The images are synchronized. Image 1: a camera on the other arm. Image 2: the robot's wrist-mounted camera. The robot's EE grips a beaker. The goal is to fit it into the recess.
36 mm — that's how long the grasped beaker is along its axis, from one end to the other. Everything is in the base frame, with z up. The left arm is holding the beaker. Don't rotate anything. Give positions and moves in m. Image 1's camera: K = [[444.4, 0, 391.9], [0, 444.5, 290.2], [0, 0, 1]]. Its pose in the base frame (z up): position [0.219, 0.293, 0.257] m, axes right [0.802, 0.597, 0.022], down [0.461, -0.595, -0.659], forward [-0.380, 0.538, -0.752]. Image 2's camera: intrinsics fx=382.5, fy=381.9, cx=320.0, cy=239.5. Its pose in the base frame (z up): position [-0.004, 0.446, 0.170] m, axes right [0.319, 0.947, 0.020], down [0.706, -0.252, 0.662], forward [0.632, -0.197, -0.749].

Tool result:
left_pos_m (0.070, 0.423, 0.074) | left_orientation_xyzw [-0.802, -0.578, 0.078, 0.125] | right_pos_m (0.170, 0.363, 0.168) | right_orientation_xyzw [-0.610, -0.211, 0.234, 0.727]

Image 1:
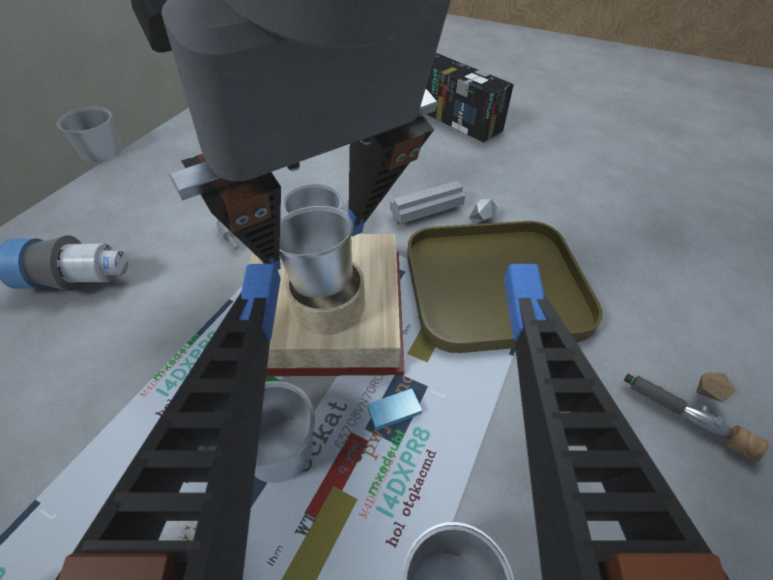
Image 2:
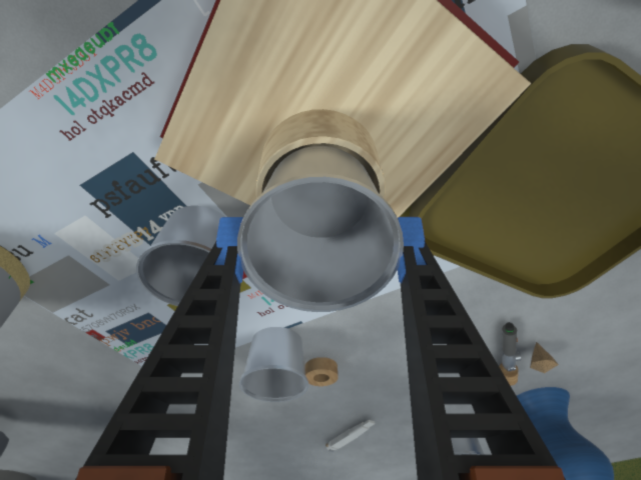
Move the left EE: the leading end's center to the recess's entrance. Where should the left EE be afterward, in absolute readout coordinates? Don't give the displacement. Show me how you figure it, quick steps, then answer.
Now at (0.070, 0.423, 0.074)
Move by (0.002, -0.001, -0.003)
x: 0.070 + 0.002 = 0.072
y: 0.423 - 0.001 = 0.422
z: 0.074 - 0.003 = 0.071
Answer: (0.072, 0.422, 0.071)
